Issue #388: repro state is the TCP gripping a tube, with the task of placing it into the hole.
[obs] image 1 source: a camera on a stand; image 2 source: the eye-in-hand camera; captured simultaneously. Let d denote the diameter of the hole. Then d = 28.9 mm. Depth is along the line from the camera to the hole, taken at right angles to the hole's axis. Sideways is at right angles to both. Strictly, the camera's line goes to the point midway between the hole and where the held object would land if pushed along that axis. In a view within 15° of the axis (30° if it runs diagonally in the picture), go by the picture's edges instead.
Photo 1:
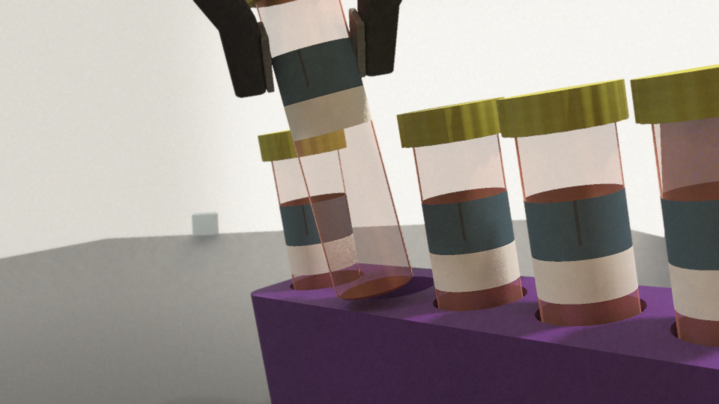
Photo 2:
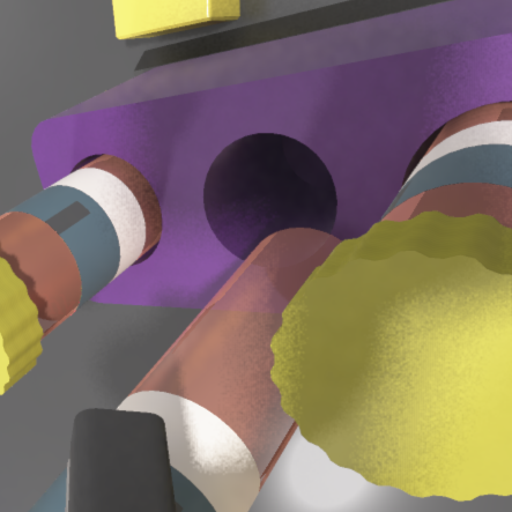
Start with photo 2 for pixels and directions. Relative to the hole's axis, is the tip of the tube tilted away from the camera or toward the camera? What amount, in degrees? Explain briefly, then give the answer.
If it were straight, the tube would be seen about 33° from end-on
It's seen about 38° from end-on
Its back end leans 38 - 33 = 5° away from the camera, so its tip points toward the camera
Answer: Toward, 5°

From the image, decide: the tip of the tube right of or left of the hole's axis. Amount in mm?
Right, 17.2 mm

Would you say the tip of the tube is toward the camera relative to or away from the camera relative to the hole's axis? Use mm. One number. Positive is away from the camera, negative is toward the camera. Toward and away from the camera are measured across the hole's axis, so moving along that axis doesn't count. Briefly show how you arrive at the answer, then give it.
Photo 2: tip at (307, 282), hole at (266, 204)
Photo 1: tip at (375, 287), hole at (394, 287)
Let g be the gap along the axis, d the offset away from photo 2's camera, and s the offset to the right in photo 2
s ≈ 17.2 mm
In photo 2 it looks 4.6 mm out along the axis: 0.5 g + 0.86 d - 0.11 s = 4.6
In photo 1 it looks 1.0 mm out along the axis: 0.97 g + 0.02 d - 0.22 s = 1.0
Solving: g = 4.8 mm, d = 4.7 mm
Answer: 4.7
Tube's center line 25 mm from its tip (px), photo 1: (355, 213)
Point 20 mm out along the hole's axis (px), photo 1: (385, 230)
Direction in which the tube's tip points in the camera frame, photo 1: [0.26, 0.96, 0.13]
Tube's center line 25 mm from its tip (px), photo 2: (256, 353)
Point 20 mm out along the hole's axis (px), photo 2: (225, 244)
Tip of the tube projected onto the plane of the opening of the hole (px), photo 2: (315, 271)
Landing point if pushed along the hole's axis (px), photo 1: (377, 302)

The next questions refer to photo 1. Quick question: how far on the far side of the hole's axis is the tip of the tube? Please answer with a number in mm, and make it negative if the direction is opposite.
-16.6

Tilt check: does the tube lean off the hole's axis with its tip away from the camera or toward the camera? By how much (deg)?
Away, 1°

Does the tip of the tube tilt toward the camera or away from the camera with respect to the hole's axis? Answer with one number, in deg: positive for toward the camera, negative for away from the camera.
-1
